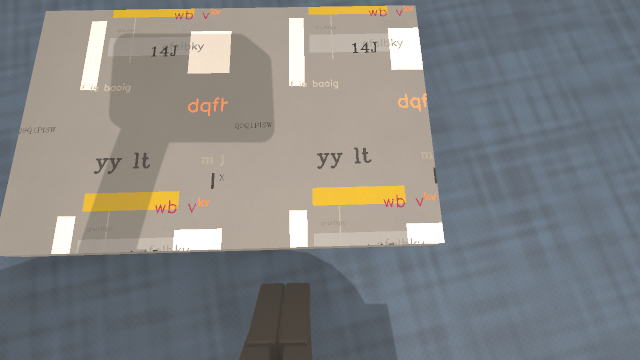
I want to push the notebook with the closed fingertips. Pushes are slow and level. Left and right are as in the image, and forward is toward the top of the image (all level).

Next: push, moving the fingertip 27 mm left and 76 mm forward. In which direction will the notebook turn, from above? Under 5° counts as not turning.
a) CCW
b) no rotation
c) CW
b
